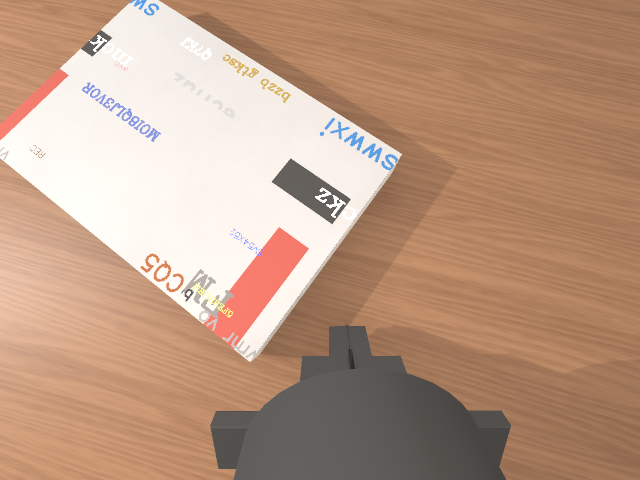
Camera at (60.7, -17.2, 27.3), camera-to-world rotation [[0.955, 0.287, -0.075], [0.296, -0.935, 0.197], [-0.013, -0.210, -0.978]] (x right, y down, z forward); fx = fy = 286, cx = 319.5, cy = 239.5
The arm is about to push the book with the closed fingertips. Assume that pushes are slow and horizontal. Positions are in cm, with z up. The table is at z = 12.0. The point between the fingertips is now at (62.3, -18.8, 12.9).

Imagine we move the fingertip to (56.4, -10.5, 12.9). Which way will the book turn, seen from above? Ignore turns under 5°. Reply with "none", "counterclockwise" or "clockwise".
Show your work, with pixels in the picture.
The push goes from (346, 343) to (285, 157).
In the picture, it goes mostly up.
The center of mass is at (196, 157).
The push's line passes right of the center of mass.
Pushing up, right of the center of mass, turns it counterclockwise.
Answer: counterclockwise

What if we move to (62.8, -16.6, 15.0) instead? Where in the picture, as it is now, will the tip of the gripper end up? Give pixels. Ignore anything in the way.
(377, 301)

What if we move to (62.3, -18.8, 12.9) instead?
(346, 342)
